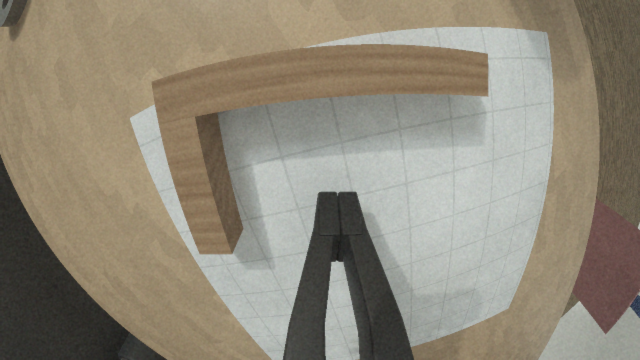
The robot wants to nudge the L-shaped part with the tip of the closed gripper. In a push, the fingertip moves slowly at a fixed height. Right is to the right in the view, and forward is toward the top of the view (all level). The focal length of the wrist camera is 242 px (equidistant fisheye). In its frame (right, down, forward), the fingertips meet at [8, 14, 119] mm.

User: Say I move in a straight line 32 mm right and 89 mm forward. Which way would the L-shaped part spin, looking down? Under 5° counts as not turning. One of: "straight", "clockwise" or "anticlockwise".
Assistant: anticlockwise

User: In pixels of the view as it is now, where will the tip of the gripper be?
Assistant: [410, 24]

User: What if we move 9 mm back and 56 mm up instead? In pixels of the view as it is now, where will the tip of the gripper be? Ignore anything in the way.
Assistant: [347, 313]
